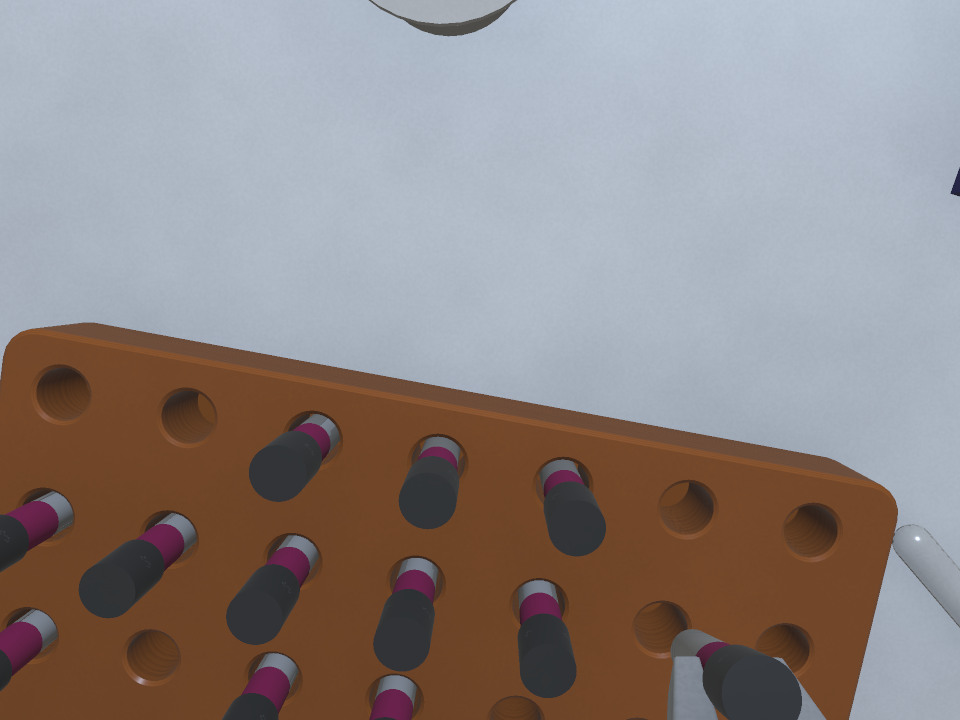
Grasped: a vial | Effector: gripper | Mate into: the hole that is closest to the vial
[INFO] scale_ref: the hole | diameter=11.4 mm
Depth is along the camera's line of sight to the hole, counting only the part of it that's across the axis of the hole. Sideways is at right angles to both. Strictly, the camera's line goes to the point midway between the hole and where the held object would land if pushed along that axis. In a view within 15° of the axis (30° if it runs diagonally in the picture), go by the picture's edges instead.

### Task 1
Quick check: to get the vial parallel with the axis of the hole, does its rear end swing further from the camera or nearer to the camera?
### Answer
further
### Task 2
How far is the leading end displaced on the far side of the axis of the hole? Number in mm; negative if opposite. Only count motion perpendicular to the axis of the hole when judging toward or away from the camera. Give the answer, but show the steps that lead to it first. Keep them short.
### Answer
Leading end at (692, 652), hole at (661, 629)
Gap along the axis ≈ 19.7 mm
Pushed straight in, it lands at (670, 610)
Its miss has a component of 13.7 px nearer to the camera
Scale that way ≈ 4.47 px/mm
Offset = 13.7 / 4.47 = 3.1 mm
Answer: -3.1
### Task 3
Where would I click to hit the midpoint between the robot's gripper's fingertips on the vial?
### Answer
(723, 673)
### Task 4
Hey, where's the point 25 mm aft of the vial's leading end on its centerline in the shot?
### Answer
(719, 669)
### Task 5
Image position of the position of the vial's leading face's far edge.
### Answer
(702, 671)
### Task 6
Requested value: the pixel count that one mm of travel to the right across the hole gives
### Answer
4.6
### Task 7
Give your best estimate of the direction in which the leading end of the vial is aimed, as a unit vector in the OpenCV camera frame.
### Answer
[0.07, 0.23, 0.97]
